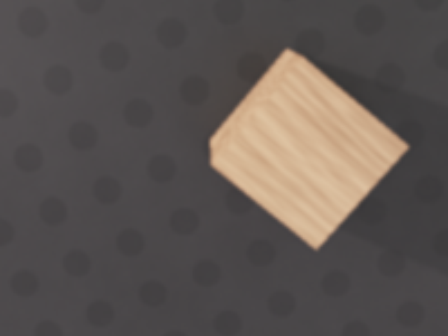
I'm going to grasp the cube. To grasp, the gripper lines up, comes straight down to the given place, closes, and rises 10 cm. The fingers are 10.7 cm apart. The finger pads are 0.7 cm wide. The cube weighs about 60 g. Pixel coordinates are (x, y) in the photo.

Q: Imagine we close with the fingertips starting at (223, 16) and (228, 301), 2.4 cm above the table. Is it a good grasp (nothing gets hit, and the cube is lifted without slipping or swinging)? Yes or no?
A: No
